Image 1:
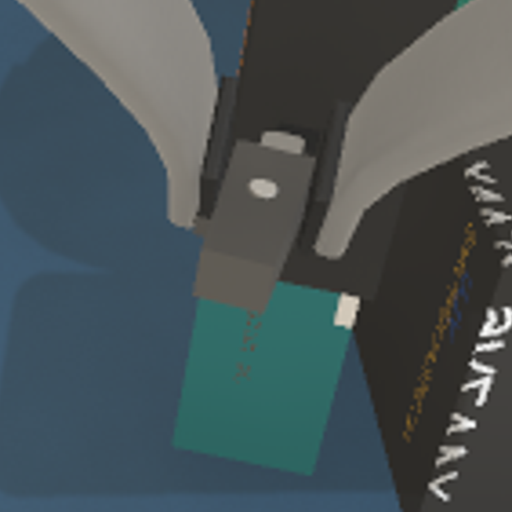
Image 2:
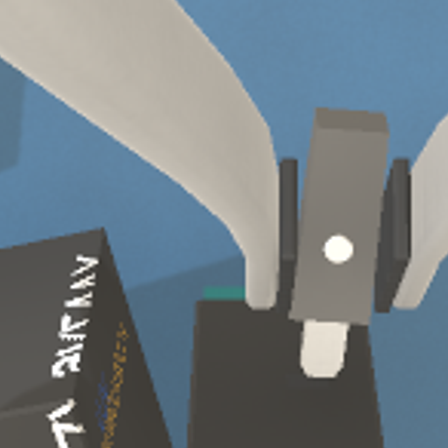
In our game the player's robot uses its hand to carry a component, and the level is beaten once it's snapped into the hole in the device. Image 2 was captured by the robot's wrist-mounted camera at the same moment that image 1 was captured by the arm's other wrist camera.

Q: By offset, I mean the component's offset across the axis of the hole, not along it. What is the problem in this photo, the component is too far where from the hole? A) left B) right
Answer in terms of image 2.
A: B
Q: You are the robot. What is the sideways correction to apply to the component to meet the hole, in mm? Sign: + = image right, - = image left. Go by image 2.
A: -1.3 mm
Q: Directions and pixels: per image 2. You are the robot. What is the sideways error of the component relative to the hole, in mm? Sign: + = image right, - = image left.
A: +1.3 mm
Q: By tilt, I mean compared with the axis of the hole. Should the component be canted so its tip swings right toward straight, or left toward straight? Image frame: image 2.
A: Right
